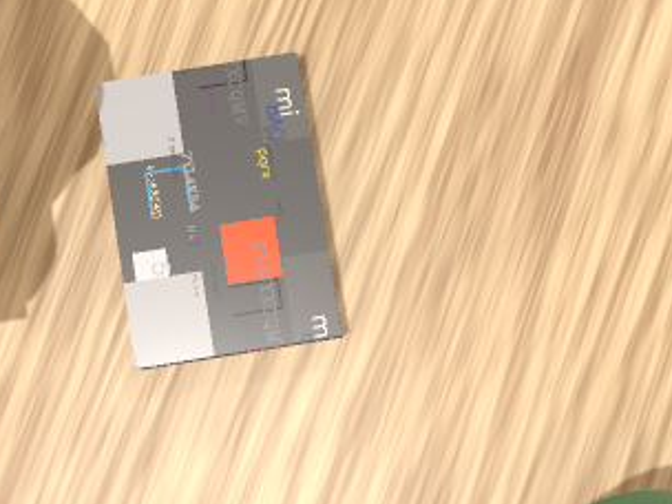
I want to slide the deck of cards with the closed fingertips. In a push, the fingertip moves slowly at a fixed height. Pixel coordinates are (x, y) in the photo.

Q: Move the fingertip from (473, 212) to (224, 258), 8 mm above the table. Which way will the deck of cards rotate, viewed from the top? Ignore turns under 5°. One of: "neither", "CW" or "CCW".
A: CW
